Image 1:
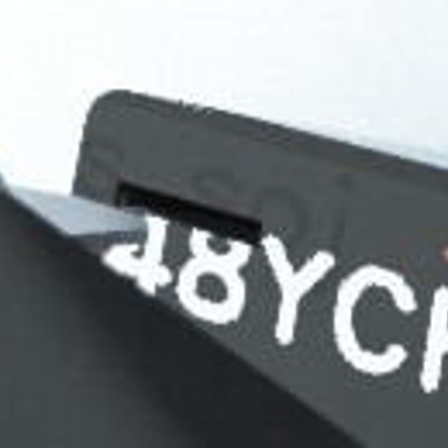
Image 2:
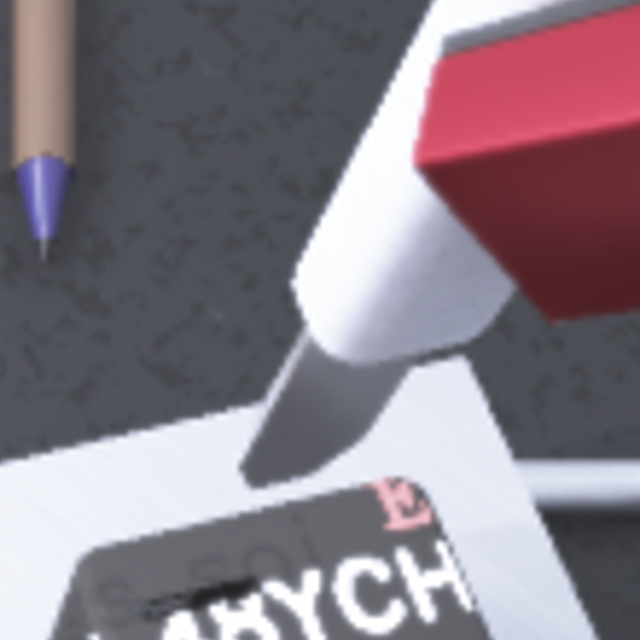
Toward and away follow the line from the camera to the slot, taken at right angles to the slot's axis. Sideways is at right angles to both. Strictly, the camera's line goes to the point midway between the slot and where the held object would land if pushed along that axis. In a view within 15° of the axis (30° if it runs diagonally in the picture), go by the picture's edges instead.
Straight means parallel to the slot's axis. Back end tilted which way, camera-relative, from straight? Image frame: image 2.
Toward the camera.

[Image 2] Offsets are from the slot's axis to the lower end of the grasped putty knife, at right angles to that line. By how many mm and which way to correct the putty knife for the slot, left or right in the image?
1.7 mm left

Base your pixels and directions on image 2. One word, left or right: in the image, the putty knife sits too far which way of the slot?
right

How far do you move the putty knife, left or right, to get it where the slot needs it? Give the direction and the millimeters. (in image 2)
1.7 mm left

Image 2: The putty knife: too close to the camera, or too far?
Too far

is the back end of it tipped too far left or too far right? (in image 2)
right

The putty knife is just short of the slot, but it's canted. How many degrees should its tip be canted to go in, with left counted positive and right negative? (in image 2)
-2°

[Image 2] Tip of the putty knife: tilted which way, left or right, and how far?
2° to the left
